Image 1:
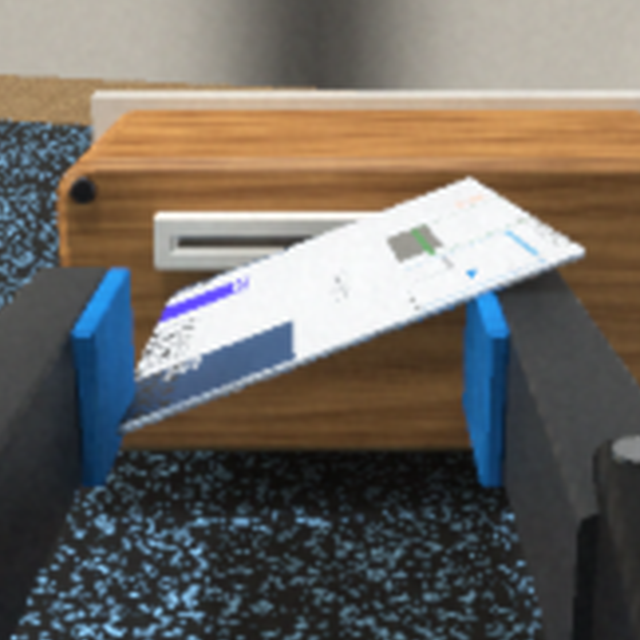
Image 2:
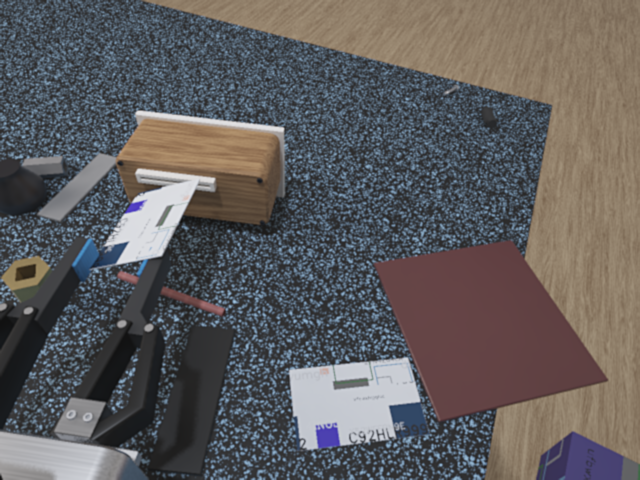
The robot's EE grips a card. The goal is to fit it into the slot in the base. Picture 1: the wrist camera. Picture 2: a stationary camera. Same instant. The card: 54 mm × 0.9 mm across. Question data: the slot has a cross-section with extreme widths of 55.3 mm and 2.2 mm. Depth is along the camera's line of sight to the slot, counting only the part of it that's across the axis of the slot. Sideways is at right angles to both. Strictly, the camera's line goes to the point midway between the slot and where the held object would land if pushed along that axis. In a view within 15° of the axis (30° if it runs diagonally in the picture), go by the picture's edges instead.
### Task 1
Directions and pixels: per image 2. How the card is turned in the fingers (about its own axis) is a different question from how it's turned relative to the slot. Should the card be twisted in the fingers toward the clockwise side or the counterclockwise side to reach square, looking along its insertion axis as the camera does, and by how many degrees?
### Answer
the clockwise side, 21 degrees
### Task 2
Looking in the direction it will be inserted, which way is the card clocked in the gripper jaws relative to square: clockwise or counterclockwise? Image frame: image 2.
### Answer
Counterclockwise
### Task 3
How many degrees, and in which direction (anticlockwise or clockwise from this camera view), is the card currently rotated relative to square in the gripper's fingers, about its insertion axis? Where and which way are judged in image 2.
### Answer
21°, anticlockwise
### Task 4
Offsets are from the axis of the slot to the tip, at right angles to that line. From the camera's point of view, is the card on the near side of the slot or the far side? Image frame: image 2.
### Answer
The near side.
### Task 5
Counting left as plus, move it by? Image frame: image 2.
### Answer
-2.8 mm
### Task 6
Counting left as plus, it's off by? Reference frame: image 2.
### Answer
2.8 mm
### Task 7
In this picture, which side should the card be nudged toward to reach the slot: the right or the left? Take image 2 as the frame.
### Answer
It should be nudged toward the right.
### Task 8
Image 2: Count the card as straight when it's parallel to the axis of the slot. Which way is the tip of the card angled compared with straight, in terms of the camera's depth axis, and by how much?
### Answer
Away from the camera, 8°
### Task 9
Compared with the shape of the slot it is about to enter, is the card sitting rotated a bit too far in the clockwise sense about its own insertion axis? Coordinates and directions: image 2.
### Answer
No
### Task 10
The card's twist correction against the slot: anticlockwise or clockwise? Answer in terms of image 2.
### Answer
The twist correction is clockwise.
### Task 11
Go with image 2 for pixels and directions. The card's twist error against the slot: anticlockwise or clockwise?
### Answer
The twist error is anticlockwise.
